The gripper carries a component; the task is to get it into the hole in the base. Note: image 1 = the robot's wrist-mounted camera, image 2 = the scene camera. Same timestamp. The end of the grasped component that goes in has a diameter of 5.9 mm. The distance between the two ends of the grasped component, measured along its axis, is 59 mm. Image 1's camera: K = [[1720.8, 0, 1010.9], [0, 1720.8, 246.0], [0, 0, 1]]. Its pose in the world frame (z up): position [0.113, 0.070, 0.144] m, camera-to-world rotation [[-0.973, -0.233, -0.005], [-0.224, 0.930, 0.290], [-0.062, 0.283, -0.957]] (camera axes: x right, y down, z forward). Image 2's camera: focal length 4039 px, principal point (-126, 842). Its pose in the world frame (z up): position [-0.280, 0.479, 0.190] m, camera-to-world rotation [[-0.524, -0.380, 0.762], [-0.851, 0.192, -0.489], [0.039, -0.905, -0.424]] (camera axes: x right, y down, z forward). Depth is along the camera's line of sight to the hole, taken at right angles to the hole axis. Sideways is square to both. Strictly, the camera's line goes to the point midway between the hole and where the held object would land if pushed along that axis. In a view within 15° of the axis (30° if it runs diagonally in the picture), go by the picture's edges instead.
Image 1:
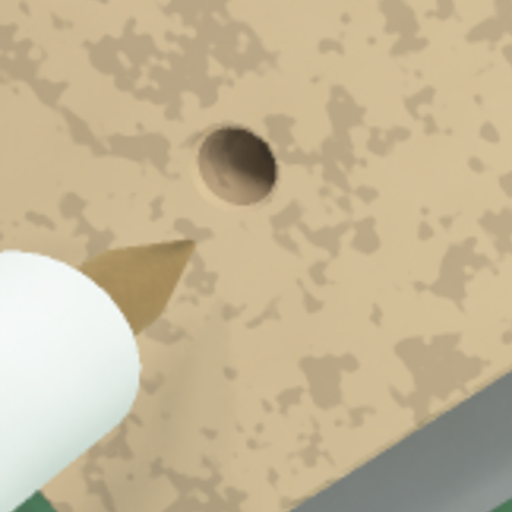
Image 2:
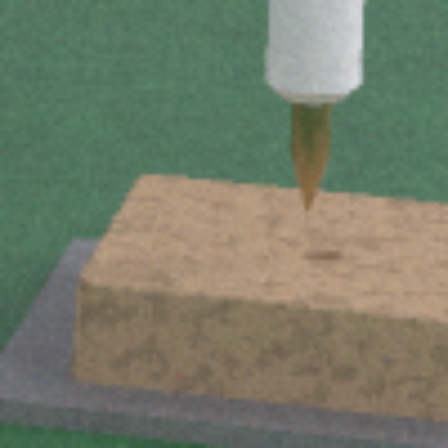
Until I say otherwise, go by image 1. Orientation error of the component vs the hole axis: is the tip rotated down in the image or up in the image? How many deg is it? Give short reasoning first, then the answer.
Tip at (189, 244)
20 mm back along its center line: (28, 355)
If it were straight, that would be at (23, 334)
The difference has a component of 21.1 px down in the image
At about 16.44 px/mm, that's 21.1 / 16.44 = 1.3 mm
Its rear end leans asin(1.3 / 20) = 4° that way, so its tip points up in the image
Answer: Up, 4 deg

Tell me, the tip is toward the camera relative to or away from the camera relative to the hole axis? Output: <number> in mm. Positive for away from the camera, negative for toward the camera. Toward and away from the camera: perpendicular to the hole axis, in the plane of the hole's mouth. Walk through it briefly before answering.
Image 1: tip at (189, 244), hole at (233, 168)
Image 2: tip at (307, 208), hole at (319, 255)
Let g be the gap along the axis, d the offset away from image 1's camera, and s the offset downward in image 1
s ≈ 3.5 mm
In image 1 it looks 5.3 mm out along the axis: 0.51 g + 0.86 d - 0.02 s = 5.3
In image 2 it looks 6.5 mm out along the axis: 0.96 g + 0.06 d - 0.28 s = 6.5
Solving: g = 7.7 mm, d = 1.7 mm
Answer: 1.7
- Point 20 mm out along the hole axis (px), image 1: (84, 240)
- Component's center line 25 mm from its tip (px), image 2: (314, 41)
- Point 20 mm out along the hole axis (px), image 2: (331, 121)
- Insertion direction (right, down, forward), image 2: [-0.04, 0.90, 0.42]
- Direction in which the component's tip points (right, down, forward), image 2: [0.01, 0.88, 0.47]
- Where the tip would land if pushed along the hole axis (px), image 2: (303, 259)
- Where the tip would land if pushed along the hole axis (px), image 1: (241, 216)
